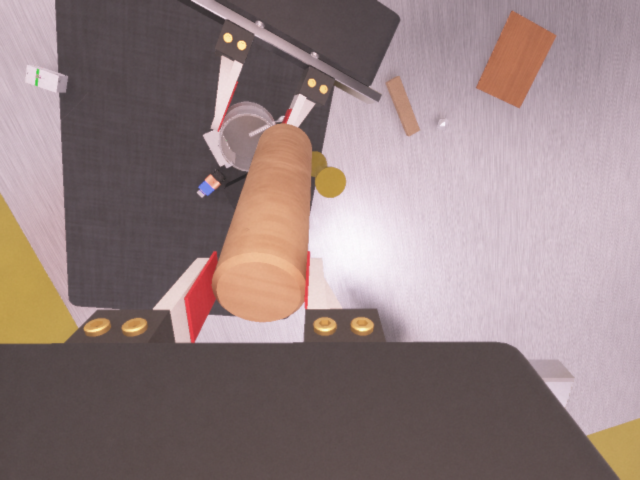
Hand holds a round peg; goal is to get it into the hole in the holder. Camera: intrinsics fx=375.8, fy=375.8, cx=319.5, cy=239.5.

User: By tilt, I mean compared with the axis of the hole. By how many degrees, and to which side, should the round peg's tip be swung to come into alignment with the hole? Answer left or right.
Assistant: 10 degrees, left
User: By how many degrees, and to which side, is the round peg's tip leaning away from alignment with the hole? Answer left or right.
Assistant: 10 degrees, right
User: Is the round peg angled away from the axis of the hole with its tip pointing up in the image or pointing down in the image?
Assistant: up
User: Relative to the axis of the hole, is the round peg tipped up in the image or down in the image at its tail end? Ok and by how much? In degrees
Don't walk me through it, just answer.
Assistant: 8 degrees down
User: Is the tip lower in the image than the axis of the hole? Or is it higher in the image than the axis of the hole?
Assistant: lower
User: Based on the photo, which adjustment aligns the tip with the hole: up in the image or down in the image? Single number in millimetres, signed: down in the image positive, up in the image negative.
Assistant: -2.1
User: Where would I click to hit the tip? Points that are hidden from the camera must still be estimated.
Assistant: (285, 148)
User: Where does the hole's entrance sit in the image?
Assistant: (248, 143)
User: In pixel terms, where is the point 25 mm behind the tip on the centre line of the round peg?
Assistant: (281, 168)
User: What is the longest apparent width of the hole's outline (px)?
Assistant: 56
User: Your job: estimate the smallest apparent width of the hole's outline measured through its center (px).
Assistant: 53
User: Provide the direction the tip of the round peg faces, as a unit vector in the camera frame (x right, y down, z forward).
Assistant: [0.00, -0.59, 0.81]
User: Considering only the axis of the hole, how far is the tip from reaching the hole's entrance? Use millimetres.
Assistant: Can't tell exactly from nearly end-on: roughly 0 to 11 mm. A side view would settle it.
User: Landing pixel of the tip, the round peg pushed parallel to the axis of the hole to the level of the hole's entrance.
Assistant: (283, 145)
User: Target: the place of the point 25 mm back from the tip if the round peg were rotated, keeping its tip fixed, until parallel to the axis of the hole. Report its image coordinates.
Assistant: (289, 161)
